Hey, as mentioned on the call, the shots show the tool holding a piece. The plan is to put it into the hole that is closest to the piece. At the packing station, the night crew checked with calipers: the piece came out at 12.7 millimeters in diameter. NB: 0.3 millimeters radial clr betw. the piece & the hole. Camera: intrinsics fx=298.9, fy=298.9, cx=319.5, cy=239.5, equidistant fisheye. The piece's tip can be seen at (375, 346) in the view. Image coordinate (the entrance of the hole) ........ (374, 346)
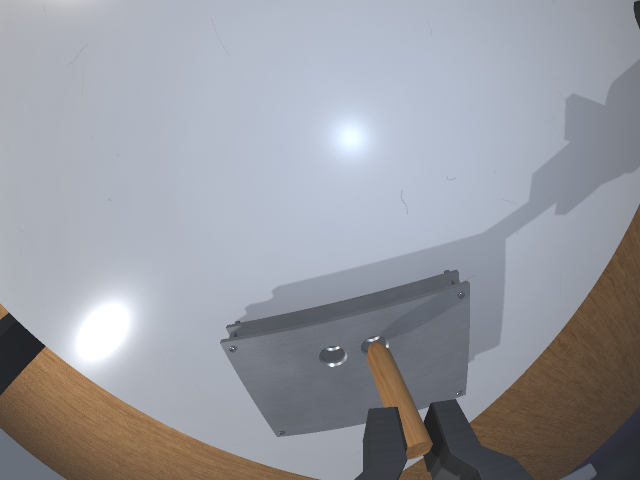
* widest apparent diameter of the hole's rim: 24 px
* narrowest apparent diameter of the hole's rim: 18 px
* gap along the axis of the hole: 4.5 mm
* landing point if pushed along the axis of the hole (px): (373, 341)

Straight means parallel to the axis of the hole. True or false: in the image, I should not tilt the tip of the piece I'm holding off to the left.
True

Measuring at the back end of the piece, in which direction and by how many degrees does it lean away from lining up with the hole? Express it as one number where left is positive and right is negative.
-5°

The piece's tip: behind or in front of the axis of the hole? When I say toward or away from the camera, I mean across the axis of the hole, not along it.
in front

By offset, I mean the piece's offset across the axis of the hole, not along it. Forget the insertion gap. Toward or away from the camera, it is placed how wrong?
Too much toward the camera
